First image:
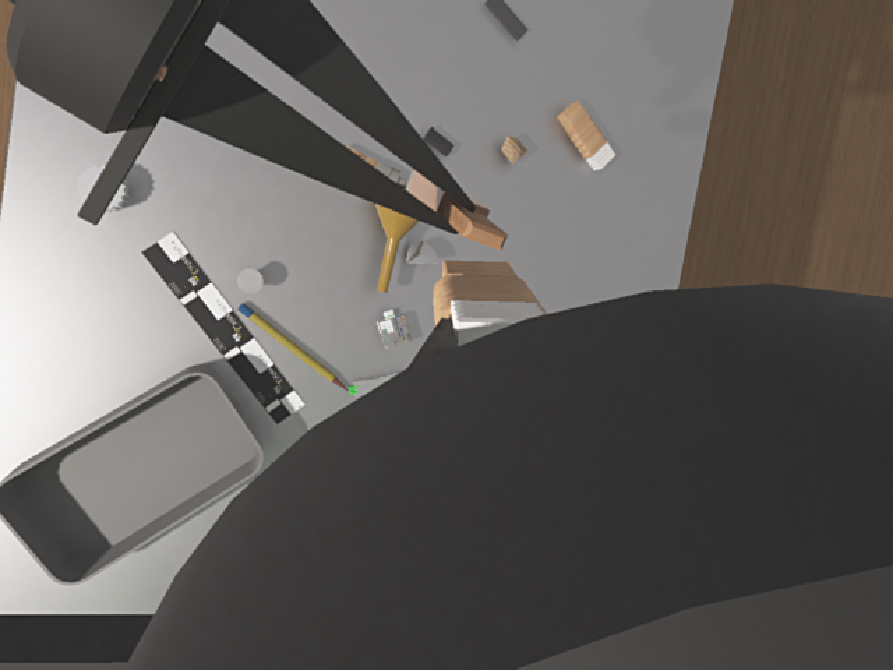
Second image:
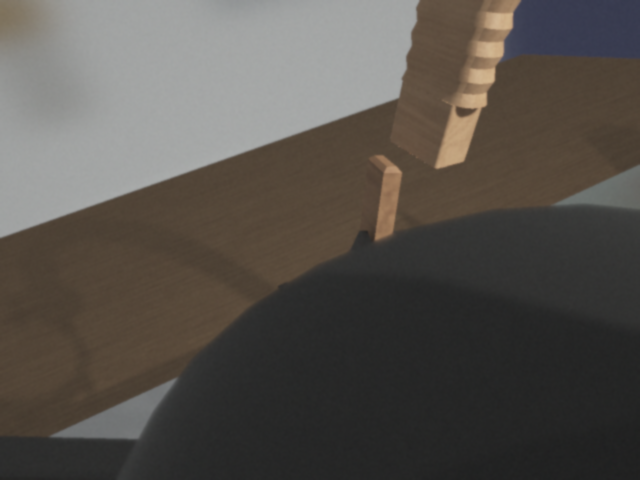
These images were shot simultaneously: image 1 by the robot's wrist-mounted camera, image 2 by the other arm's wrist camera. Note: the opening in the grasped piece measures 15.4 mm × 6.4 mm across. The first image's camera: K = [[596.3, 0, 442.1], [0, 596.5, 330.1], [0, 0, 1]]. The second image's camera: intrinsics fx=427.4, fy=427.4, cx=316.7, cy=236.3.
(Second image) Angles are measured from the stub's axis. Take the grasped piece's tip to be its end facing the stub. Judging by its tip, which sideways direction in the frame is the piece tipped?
Left

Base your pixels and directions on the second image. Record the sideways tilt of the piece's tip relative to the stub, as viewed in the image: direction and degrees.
Left, 4°

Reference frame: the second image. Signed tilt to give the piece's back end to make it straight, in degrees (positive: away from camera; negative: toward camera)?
+9°

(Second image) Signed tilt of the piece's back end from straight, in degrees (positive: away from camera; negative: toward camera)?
-9°

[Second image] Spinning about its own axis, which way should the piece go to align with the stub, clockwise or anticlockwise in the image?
It should go clockwise.

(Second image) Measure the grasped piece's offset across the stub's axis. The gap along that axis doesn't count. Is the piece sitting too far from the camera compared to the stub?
Yes

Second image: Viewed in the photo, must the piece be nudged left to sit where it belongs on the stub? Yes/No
Yes

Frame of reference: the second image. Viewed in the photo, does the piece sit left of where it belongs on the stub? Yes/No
No
